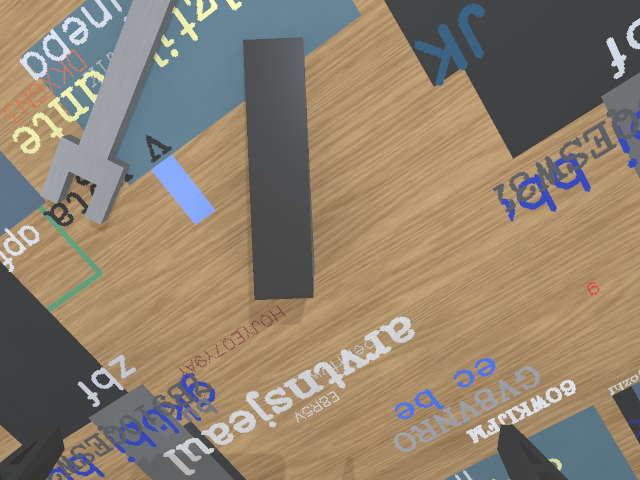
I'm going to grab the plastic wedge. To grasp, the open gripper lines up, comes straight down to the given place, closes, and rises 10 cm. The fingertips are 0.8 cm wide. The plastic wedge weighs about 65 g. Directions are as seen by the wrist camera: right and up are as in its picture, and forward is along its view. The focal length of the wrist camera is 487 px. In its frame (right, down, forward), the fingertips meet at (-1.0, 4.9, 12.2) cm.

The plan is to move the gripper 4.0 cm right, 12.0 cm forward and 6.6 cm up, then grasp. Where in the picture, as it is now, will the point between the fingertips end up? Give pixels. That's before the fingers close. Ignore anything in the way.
(381, 205)

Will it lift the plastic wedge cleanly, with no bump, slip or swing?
No.

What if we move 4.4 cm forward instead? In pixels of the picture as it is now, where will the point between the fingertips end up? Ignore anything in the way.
(290, 384)

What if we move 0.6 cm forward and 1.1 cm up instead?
(280, 385)

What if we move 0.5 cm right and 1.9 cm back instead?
(299, 473)

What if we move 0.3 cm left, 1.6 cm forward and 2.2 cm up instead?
(274, 336)

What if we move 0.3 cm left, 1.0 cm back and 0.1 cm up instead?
(261, 451)

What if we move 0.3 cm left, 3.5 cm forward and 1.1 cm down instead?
(279, 428)
